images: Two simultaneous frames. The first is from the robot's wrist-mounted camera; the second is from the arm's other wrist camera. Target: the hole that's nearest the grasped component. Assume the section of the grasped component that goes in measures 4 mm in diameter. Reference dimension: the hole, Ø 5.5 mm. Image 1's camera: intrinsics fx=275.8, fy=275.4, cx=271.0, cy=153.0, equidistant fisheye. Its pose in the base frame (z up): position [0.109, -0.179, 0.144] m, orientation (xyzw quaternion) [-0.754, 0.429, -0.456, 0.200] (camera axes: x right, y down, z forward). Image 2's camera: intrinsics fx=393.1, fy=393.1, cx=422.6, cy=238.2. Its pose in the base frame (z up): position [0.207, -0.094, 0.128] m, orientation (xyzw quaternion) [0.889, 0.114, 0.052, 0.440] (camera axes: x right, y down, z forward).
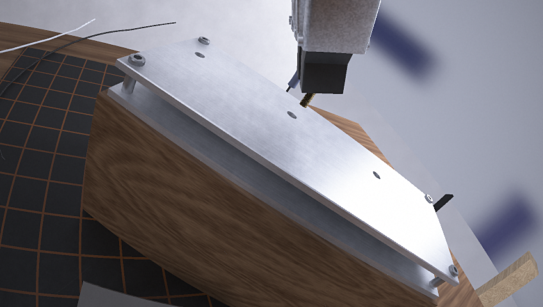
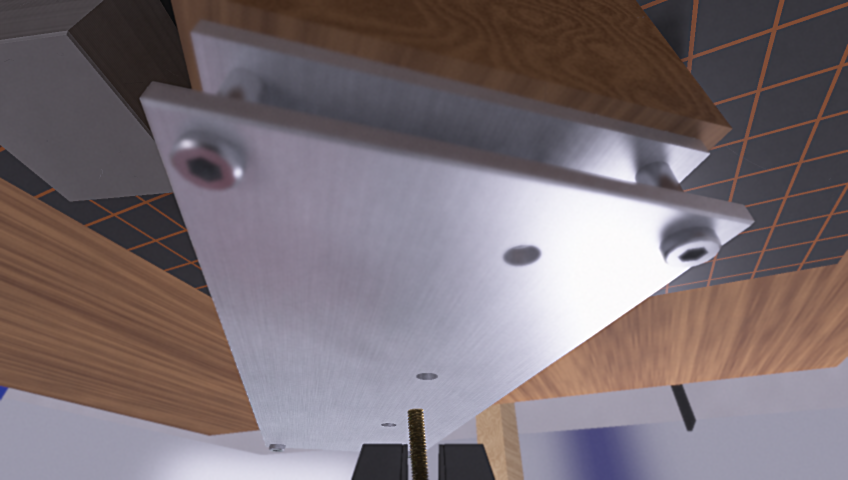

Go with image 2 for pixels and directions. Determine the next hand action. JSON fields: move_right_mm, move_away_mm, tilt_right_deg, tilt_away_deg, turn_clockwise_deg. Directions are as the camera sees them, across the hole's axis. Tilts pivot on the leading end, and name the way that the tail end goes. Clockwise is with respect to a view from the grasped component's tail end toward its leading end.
{"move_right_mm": 2.7, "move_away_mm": -0.6, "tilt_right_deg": -6, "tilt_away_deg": 0, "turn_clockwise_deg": 0}
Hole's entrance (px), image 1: (291, 115)
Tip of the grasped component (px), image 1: (302, 105)
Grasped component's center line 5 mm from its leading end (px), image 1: (308, 96)
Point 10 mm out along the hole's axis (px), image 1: (303, 98)
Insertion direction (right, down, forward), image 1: [-0.52, 0.69, 0.50]
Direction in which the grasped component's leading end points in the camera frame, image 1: [-0.52, 0.74, 0.42]
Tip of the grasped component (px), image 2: (415, 410)
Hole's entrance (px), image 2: (427, 376)
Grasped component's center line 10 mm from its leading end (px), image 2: (418, 458)
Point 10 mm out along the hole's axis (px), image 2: (426, 420)
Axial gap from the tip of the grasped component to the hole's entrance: 8 mm
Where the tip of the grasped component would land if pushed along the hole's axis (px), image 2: (415, 377)
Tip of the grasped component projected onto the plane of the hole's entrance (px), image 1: (293, 118)
